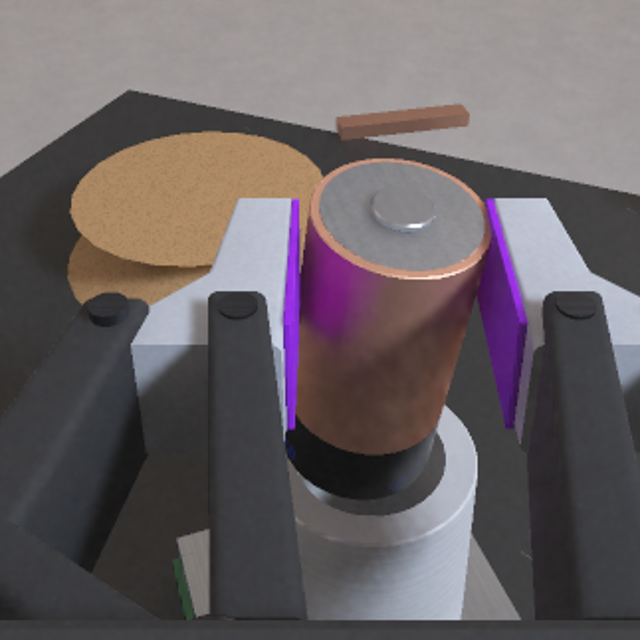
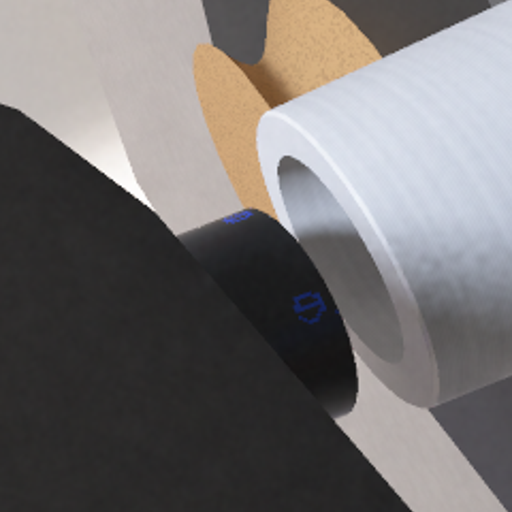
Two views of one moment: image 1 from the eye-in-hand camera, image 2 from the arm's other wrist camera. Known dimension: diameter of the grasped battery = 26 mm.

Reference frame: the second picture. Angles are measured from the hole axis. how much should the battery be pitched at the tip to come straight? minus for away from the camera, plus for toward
+9°
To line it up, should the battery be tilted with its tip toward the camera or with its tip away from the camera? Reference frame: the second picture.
Tilt it 9° with its tip toward the camera.
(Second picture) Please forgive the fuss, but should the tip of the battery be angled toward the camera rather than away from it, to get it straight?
Yes
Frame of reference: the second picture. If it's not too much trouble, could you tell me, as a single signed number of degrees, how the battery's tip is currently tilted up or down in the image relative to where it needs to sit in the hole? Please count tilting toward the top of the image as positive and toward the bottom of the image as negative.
-2°
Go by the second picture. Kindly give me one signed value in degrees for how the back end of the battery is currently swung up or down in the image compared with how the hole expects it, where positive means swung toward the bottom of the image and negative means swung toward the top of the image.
-2°
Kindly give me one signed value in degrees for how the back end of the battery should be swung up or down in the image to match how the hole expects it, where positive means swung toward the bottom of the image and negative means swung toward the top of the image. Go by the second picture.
+2°
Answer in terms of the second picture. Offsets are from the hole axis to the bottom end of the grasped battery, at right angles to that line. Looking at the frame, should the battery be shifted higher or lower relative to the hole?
Higher
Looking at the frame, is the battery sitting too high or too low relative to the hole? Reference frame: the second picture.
Too low
